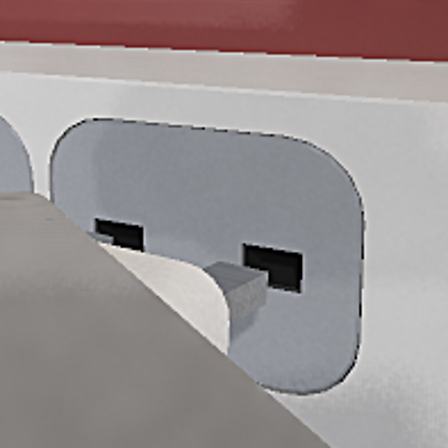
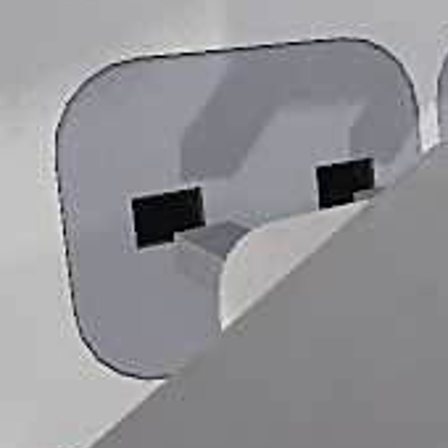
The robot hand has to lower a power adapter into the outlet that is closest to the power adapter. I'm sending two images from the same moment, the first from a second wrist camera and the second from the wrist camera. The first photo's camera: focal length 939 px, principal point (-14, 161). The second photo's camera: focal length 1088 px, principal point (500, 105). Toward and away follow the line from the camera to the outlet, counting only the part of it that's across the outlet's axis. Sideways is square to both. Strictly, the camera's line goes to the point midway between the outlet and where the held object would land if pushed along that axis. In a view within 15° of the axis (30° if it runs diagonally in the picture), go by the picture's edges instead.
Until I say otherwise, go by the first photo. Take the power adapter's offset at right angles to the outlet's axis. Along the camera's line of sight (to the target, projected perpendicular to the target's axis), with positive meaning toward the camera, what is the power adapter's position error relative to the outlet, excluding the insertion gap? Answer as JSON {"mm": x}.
{"mm": 1}

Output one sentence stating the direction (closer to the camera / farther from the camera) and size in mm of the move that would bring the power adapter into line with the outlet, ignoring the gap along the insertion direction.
Move it 1 mm farther from the camera.

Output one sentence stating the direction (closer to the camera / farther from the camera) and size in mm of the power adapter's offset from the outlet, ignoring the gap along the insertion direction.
The power adapter is 1 mm closer to the camera.

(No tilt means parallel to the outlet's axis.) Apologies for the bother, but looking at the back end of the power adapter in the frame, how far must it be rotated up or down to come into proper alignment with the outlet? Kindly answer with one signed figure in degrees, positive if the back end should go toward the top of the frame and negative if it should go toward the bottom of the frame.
-9.7°

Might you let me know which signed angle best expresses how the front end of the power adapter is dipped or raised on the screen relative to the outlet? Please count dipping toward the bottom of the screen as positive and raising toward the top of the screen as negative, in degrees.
+9.7°

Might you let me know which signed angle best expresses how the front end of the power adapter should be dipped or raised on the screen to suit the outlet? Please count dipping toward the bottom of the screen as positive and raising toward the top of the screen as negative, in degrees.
-9.7°

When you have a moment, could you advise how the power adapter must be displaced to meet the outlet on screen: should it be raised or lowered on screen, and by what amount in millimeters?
Lowered, 1 mm

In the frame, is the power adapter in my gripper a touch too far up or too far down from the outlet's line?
up

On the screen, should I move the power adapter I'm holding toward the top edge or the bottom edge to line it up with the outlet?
bottom
